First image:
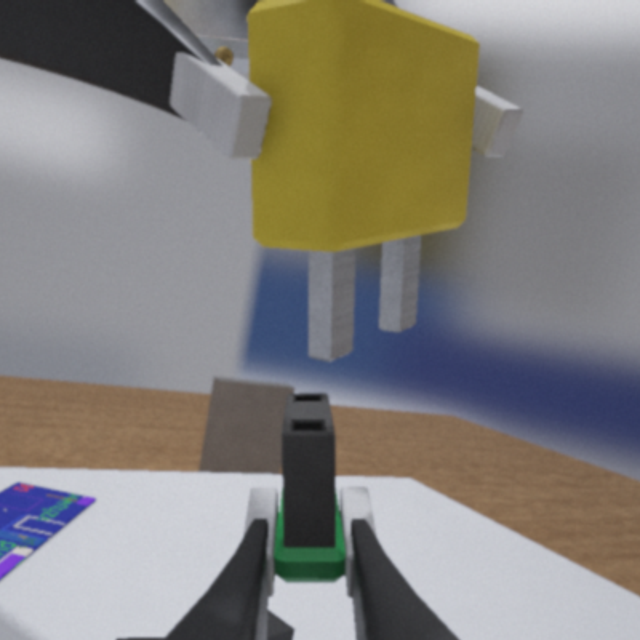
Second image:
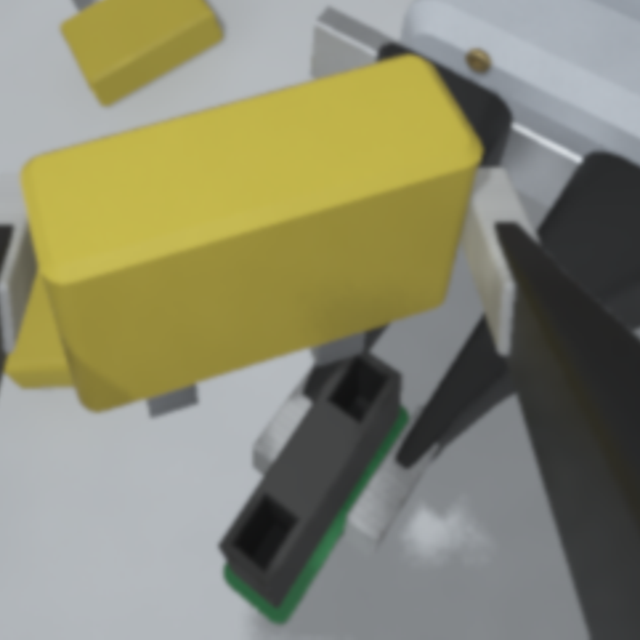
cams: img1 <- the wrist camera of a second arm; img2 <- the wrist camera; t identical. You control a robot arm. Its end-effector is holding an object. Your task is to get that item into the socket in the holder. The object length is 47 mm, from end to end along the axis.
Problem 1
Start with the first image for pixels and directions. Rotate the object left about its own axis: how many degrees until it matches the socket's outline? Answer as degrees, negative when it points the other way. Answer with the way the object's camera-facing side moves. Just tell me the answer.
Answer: -35
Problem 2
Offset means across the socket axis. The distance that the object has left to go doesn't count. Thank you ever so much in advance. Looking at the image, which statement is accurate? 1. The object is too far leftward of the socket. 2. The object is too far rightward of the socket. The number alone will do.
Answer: 2
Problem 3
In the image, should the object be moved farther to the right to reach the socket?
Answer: No
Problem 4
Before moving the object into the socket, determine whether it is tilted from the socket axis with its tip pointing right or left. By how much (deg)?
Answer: 1° left
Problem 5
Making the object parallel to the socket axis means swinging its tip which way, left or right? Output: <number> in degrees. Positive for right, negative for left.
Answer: +1
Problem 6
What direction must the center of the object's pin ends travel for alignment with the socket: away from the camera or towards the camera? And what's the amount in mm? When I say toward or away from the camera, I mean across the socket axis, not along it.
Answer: 1.4 mm away
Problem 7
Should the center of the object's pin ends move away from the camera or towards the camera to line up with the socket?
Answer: away
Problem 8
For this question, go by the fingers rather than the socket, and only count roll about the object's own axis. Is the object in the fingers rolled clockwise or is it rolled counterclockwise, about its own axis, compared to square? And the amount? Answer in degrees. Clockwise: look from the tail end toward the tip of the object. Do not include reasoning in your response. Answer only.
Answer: 18° counterclockwise
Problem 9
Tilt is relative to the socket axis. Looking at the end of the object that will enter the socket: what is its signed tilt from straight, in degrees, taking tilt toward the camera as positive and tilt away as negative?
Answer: -9°
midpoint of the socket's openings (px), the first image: (308, 410)
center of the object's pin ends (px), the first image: (366, 341)
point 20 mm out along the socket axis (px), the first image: (306, 293)
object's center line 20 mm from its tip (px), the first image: (371, 217)
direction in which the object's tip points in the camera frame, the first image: [0.02, 0.95, 0.32]
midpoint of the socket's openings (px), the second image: (313, 457)
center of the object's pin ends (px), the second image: (253, 372)
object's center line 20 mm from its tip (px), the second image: (251, 293)
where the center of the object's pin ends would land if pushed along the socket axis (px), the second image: (260, 400)
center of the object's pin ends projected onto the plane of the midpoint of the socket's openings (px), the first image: (366, 411)
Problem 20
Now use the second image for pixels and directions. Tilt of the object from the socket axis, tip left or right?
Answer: left
